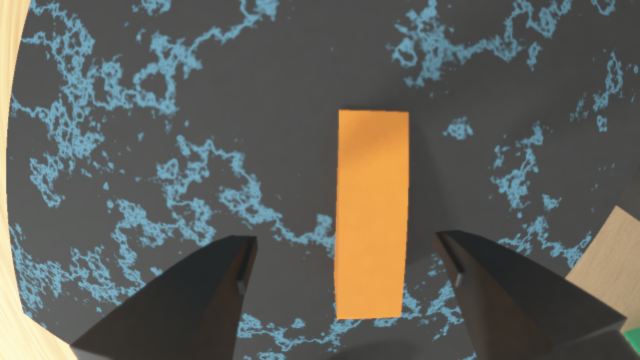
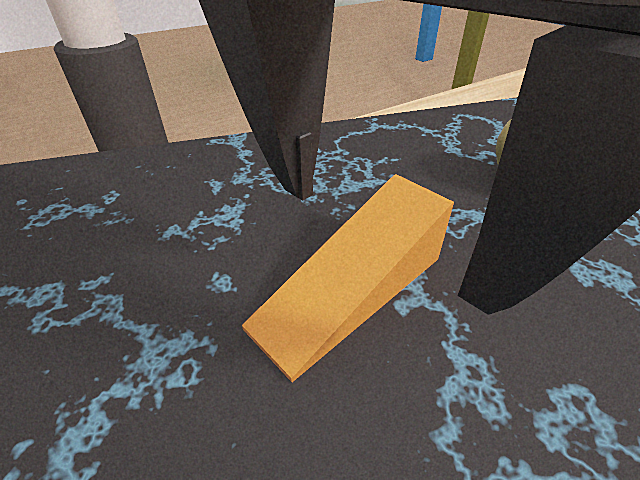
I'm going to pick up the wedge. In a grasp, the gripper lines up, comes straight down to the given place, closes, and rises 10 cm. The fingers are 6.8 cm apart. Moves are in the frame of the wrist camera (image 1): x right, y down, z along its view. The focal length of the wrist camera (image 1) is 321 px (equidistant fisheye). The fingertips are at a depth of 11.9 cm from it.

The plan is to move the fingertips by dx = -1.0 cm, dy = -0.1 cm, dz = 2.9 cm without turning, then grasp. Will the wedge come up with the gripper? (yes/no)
no

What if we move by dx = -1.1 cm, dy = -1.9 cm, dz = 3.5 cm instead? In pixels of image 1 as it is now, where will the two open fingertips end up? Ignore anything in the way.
(248, 189) and (388, 187)

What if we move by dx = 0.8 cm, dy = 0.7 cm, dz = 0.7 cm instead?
(280, 256) and (443, 250)

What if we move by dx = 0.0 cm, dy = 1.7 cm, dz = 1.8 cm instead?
(266, 271) and (417, 267)
